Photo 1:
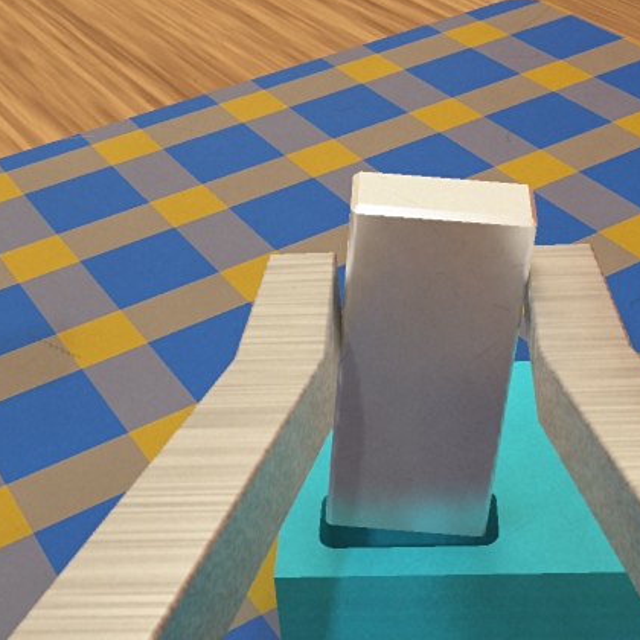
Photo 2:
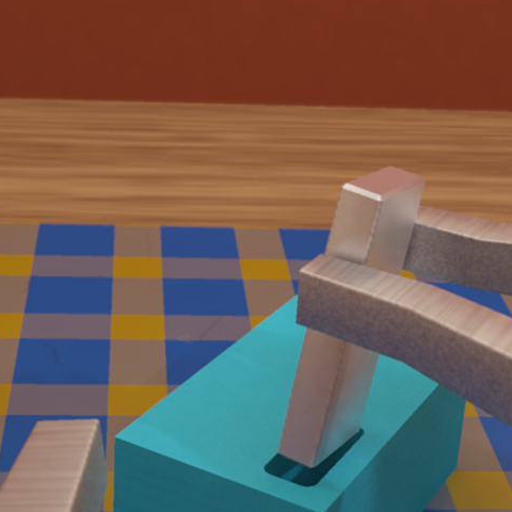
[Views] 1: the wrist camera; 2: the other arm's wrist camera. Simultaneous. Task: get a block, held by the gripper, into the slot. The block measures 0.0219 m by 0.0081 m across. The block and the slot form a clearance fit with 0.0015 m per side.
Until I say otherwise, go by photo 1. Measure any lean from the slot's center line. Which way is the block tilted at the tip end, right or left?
Left
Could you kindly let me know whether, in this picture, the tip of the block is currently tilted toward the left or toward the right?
The tip is tilted toward the left.
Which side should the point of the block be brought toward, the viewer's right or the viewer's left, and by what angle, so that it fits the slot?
The viewer's right, 8°
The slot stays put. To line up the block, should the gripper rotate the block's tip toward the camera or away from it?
Rotate the tip 6° toward the camera.
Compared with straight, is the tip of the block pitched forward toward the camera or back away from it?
The tip is pitched back away from the camera.
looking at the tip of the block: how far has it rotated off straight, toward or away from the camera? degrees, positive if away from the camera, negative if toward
+6°
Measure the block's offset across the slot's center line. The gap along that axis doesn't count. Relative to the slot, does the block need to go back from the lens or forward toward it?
Back from the lens, 0.6 mm.
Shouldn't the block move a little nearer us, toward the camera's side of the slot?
No
